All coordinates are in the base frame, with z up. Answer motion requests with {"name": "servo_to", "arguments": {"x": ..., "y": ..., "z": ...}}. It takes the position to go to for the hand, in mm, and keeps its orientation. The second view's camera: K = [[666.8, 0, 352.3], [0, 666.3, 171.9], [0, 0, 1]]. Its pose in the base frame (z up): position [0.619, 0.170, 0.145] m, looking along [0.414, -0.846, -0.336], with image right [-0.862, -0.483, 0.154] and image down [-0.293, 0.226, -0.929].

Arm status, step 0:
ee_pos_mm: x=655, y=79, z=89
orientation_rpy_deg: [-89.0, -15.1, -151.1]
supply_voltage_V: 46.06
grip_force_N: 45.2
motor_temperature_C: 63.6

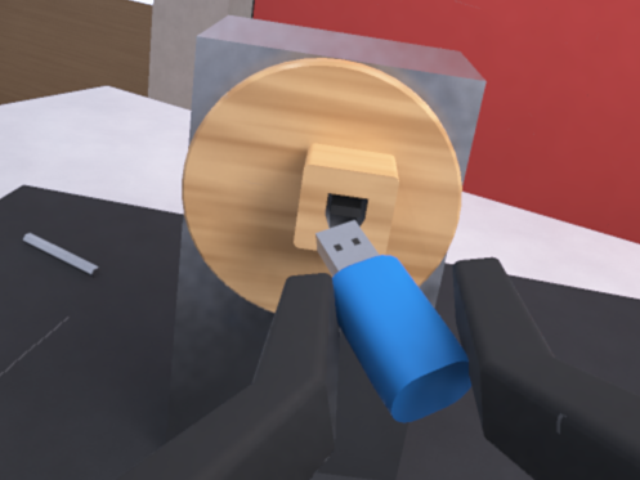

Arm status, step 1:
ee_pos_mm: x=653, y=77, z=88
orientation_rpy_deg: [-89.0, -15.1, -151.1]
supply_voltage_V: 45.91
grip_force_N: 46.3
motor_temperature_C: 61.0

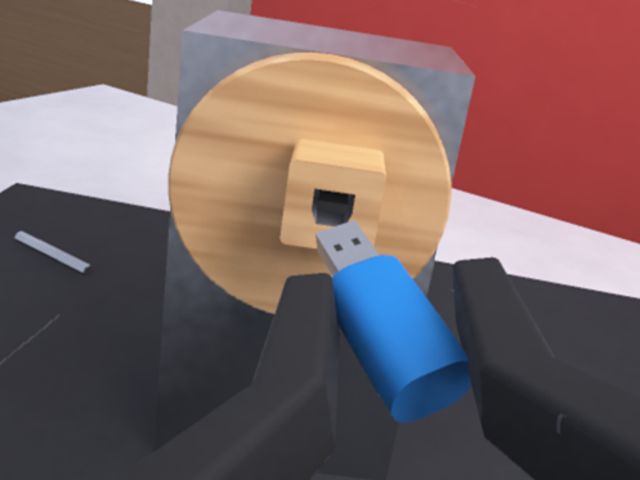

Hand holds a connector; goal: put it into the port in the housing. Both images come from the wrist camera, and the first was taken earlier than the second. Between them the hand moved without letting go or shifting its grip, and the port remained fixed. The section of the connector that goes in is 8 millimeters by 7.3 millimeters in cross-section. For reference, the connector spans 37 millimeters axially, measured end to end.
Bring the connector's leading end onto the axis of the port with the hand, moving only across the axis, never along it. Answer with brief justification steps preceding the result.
Now at x=653, y=77, z=88
Move by x=1, y=1, z=0
x: 653 + 1 = 654
y: 77 + 1 = 78
z: 88 + 0 = 88
So: {"name": "servo_to", "arguments": {"x": 654, "y": 78, "z": 88}}
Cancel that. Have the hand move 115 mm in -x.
{"name": "servo_to", "arguments": {"x": 538, "y": 77, "z": 88}}
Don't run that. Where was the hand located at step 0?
x=655, y=79, z=89
